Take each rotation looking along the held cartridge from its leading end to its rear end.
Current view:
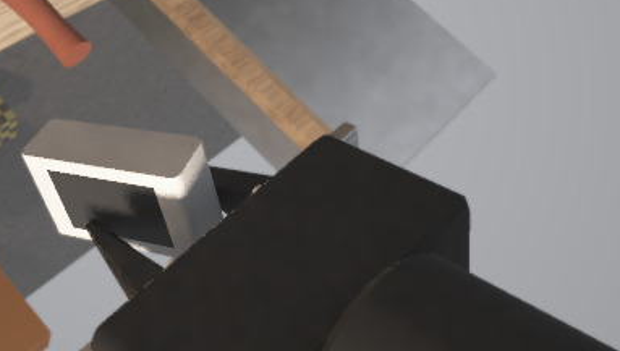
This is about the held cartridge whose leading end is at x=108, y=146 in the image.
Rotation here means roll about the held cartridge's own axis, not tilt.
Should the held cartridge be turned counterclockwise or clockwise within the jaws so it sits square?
clockwise
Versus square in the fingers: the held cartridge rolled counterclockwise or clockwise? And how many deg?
counterclockwise, 23°
